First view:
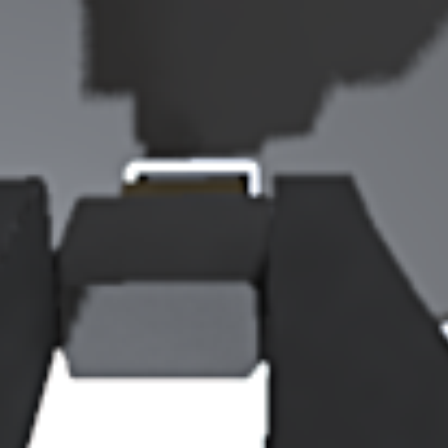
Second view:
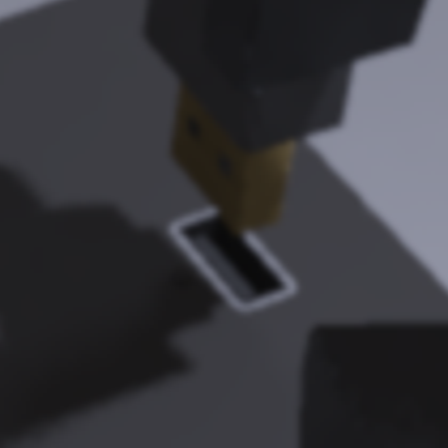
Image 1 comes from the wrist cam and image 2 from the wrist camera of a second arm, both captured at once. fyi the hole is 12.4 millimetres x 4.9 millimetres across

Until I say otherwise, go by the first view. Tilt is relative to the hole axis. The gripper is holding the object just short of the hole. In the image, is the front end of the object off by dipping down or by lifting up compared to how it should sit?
up
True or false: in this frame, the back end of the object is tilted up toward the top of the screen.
False
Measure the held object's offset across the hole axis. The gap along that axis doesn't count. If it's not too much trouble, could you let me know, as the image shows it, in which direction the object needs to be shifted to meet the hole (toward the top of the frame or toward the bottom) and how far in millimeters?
Toward the bottom of the frame, 1 mm
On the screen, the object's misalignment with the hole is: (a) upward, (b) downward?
(a) upward
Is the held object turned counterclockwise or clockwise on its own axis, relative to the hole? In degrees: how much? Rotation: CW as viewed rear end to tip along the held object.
1° counterclockwise
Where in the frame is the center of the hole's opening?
(192, 192)
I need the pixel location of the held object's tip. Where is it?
(183, 200)
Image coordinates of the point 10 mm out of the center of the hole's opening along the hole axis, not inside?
(193, 216)
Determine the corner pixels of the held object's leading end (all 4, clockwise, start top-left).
(122, 179), (244, 177), (245, 221), (124, 222)
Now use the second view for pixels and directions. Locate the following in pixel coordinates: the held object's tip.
(223, 189)
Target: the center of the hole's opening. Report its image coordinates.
(232, 258)
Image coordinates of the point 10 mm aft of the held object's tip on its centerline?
(237, 100)
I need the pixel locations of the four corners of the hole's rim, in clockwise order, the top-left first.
(174, 228), (222, 210), (291, 288), (242, 307)
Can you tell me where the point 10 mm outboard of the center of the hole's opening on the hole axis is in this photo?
(233, 172)
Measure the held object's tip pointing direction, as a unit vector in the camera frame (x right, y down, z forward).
[-0.03, 0.69, 0.72]
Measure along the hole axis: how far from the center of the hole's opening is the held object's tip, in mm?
9 mm
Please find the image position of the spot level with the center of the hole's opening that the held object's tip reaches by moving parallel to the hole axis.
(222, 269)
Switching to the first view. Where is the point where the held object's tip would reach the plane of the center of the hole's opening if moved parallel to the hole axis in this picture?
(184, 178)
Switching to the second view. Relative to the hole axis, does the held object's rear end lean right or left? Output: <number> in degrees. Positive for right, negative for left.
+7
